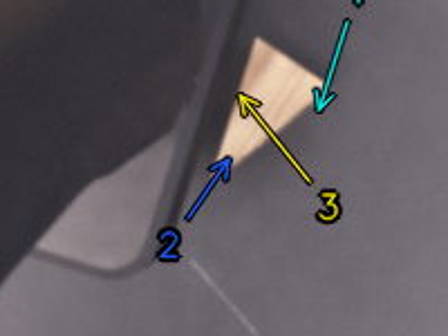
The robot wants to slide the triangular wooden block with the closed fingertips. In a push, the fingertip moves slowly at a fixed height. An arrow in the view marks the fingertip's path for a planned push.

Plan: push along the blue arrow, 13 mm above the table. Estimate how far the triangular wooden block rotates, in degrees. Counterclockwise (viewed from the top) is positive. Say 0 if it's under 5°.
0
